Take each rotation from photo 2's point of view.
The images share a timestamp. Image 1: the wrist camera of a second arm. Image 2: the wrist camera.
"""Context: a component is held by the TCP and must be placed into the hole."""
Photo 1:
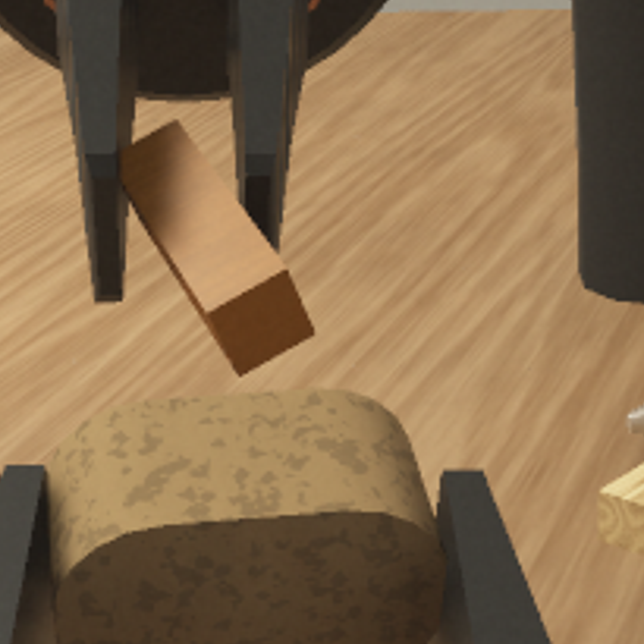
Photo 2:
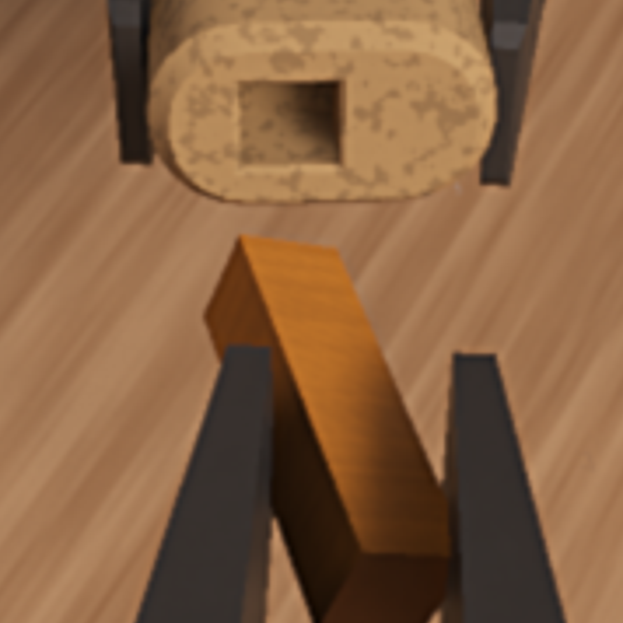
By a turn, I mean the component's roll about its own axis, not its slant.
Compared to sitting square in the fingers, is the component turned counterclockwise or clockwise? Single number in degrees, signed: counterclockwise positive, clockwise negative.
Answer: -22
